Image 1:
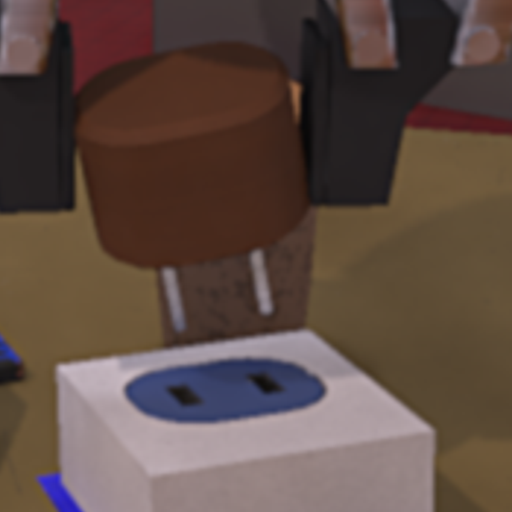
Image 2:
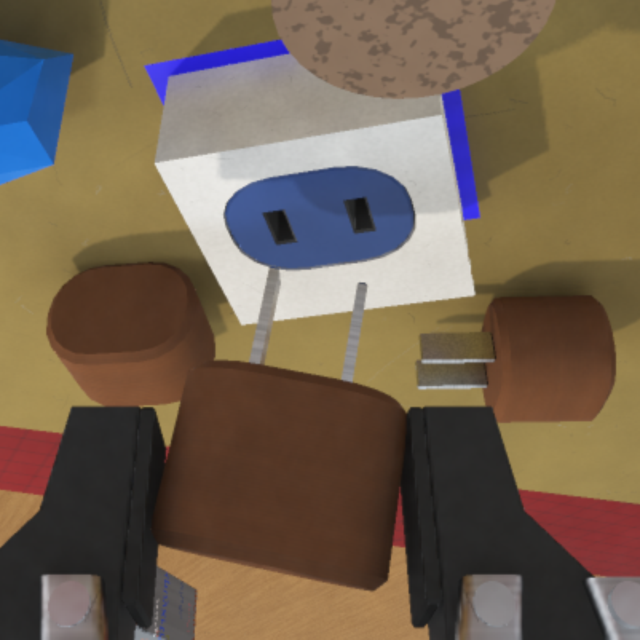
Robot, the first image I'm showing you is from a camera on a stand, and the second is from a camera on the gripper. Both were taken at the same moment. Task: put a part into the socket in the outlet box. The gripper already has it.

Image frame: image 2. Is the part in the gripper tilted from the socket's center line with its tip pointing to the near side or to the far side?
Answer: near side

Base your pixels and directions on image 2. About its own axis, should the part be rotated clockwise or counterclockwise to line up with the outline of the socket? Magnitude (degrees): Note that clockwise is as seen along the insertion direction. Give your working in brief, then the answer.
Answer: Across its tip, its midline runs from (270, 272) to (367, 289)
Matched to the socket, that would run from (272, 277) to (366, 285)
So it's rolled about 15° clockwise
Answer: 15° counterclockwise

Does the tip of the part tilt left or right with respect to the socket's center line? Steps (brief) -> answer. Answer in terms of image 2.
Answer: Tip at (318, 281)
30 mm back along its center line: (278, 497)
If it were straight, that would be at (319, 483)
The difference has a component of 43.2 px left
At about 7.93 px/mm, that's 43.2 / 7.93 = 5.4 mm
Its back end leans asin(5.4 / 30) = 10° that way, so its tip points right
Answer: right
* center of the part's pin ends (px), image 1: (221, 310)
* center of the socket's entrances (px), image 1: (225, 389)
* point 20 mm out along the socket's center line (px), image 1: (223, 258)
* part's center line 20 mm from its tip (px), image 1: (199, 196)
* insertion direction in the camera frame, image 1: [0.02, 0.97, 0.23]
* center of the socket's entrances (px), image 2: (319, 221)
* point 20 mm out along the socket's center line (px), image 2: (320, 333)
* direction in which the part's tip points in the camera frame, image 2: [0.19, -0.88, 0.44]
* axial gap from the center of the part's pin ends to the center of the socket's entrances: 11.8 mm
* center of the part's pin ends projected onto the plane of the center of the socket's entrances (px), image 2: (318, 218)
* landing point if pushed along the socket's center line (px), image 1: (222, 386)

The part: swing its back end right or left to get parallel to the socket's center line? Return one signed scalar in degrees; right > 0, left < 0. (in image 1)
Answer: 8

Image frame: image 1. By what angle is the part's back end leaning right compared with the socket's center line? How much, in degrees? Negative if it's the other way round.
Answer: -8
